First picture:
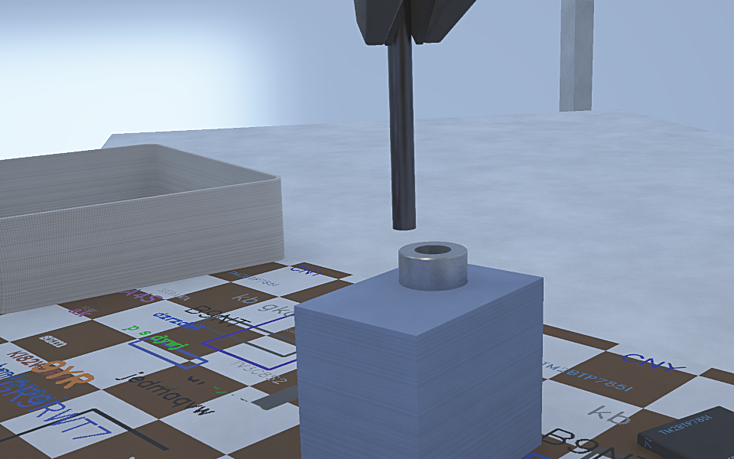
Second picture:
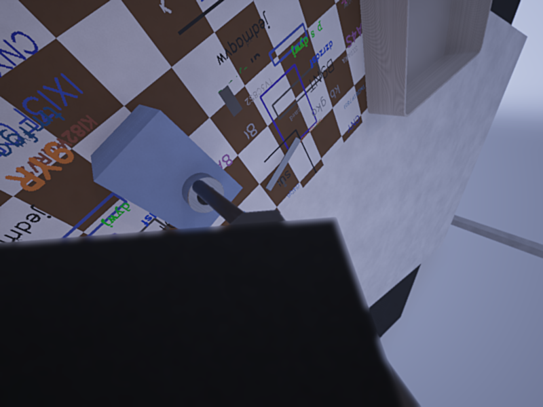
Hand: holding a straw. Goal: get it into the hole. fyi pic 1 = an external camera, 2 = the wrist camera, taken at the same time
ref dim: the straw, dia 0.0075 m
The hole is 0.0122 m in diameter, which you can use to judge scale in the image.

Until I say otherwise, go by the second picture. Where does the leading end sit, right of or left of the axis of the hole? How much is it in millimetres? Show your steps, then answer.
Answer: Leading end at (199, 186), hole at (206, 195)
Gap along the axis ≈ 9.6 mm
Pushed straight in, it lands at (192, 181)
Its miss has a component of 11.8 px left
Scale that way ≈ 1.72 px/mm
Offset = 11.8 / 1.72 = 6.9 mm
Answer: left, 6.9 mm
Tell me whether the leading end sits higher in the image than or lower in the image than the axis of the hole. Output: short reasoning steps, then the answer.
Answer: Leading end at (199, 186), hole at (206, 195)
Gap along the axis ≈ 9.6 mm
Pushed straight in, it lands at (192, 181)
Its miss has a component of 17.4 px up in the image
Scale that way ≈ 1.61 px/mm
Offset = 17.4 / 1.61 = 10.8 mm
Answer: higher
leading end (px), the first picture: (404, 227)
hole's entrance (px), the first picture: (432, 249)
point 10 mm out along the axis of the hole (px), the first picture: (432, 219)
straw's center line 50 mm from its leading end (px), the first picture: (400, 68)
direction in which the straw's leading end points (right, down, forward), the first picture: [0.03, 0.97, 0.23]
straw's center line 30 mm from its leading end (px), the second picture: (224, 207)
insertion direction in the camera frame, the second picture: [-0.59, -0.36, 0.72]
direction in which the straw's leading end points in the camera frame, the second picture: [-0.59, -0.36, 0.72]
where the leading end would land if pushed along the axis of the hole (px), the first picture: (405, 257)
